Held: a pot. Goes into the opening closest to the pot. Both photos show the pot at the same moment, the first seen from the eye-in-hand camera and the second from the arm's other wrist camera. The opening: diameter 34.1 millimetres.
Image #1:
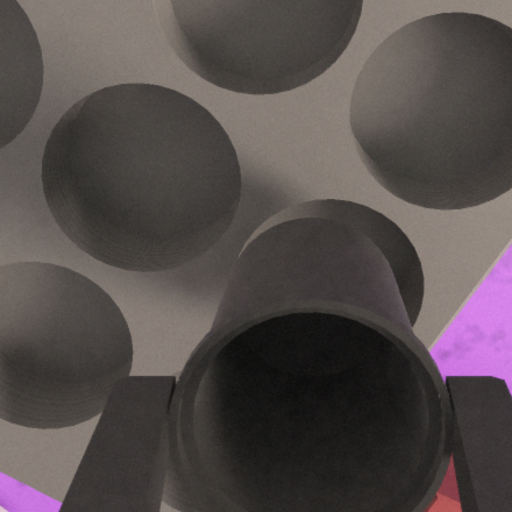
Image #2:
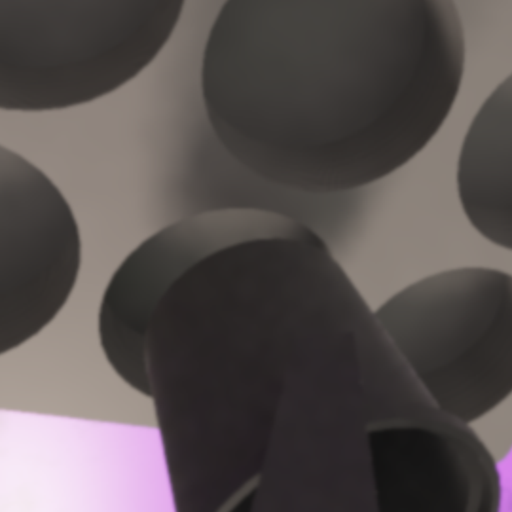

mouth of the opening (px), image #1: (328, 289)
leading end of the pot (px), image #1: (312, 299)
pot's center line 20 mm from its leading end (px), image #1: (311, 365)
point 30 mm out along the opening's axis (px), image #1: (334, 401)
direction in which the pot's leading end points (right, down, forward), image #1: [0.01, -0.15, 0.99]
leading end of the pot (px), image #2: (254, 331)
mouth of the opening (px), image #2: (226, 314)
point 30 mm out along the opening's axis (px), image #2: (270, 485)
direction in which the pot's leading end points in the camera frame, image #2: [-0.36, -0.42, 0.83]
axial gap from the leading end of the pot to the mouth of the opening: 8.6 mm
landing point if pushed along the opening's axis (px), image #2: (242, 292)
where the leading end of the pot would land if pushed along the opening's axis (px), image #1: (311, 274)
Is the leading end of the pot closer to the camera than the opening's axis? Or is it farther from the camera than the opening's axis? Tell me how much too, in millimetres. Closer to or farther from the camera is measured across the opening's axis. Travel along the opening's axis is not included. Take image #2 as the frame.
2.8 mm closer
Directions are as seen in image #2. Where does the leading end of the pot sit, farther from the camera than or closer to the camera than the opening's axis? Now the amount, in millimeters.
2.8 mm closer
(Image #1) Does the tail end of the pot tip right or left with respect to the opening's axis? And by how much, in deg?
0 degrees
